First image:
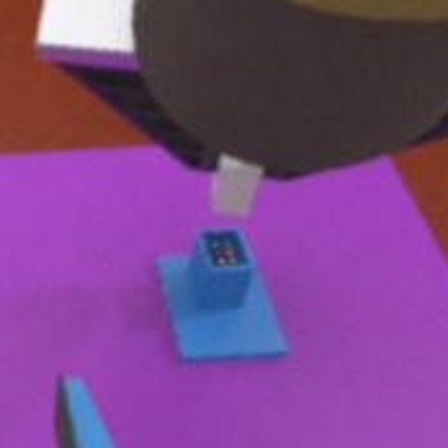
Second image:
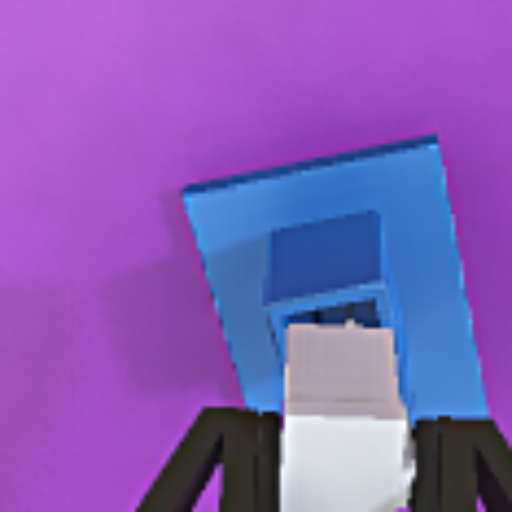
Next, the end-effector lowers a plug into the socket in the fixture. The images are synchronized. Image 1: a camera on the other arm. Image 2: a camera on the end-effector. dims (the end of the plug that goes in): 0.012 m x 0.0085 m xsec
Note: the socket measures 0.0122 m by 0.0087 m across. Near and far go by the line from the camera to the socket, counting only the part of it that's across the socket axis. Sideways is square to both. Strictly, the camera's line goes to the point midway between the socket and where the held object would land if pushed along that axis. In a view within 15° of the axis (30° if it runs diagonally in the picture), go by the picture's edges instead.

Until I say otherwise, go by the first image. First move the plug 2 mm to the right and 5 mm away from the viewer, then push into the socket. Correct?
Not yet. That move goes the wrong way. Twist the plug 16° anticlockwise, as seen from its back end. Move the plug 2 mm to the right and 5 mm toward the viewer. Then push it straight in.
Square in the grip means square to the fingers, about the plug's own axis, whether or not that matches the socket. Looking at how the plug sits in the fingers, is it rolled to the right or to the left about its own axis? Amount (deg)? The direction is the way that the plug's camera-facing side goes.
0°
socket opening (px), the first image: (225, 247)
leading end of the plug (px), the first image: (229, 198)
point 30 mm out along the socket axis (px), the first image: (250, 149)
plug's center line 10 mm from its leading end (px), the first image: (238, 165)
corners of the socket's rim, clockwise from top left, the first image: (202, 232), (236, 230), (249, 264), (213, 266)
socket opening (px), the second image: (341, 361)
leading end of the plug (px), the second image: (334, 384)
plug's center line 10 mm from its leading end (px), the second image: (337, 457)
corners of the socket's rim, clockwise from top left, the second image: (280, 316), (374, 298), (399, 405), (310, 422)
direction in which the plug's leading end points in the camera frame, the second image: [-0.02, -0.57, 0.82]
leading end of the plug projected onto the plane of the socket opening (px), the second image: (331, 313)
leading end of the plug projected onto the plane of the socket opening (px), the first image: (221, 233)
